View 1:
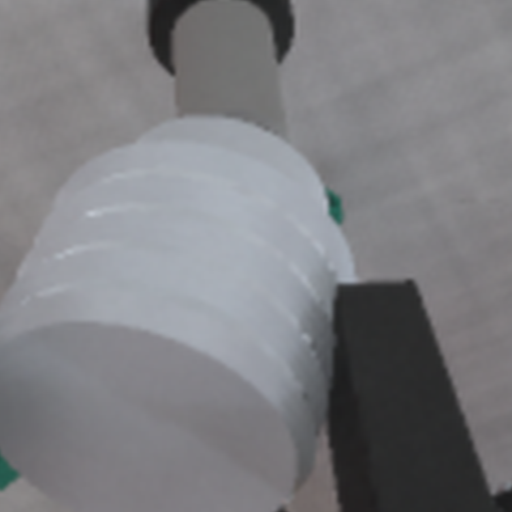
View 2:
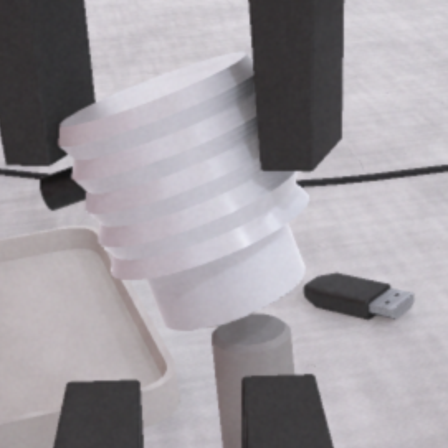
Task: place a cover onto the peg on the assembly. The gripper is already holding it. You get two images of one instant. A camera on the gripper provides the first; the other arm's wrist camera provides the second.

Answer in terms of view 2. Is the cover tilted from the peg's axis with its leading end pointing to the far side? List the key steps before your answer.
If it were straight, the cover would be seen about 65° from end-on
It's seen about 73° from end-on
Its back end leans 73 - 65 = 8° to the far side, so its leading end points to the near side
Answer: No
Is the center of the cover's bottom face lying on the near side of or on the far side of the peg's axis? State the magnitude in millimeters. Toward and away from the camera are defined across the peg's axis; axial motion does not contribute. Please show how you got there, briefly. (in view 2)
View 2: leading end at (234, 296), peg at (250, 328)
View 1: leading end at (223, 201), peg at (235, 158)
Let g be the gap along the axis, d the offset away from view 2's camera, and s the offset to the right in view 2
s ≈ -2.0 mm
In view 2 it looks 5.4 mm out along the axis: 0.9 g + 0.44 d = 5.4
In view 1 it looks 4.7 mm out along the axis: 0.64 g - 0.74 d - 0.19 s = 4.7
Solving: g = 6.2 mm, d = -0.5 mm
Answer: Near side, 0.5 mm
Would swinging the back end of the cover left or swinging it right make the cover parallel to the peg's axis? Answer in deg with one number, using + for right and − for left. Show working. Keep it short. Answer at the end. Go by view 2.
Leading end at (234, 296)
30 mm back along its center line: (166, 123)
If it were straight, that would be at (217, 117)
The difference has a component of 51.3 px left
At about 6.46 px/mm, that's 51.3 / 6.46 = 7.9 mm
Its back end leans asin(7.9 / 30) = 15° that way, so its leading end points right
Answer: 15
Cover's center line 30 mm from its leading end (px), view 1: (150, 394)
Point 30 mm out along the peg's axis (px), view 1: (255, 349)
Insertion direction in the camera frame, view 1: [-0.03, -0.54, 0.84]
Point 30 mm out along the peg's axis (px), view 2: (234, 153)
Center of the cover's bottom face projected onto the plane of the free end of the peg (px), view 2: (238, 331)
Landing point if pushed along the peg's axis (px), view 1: (219, 166)
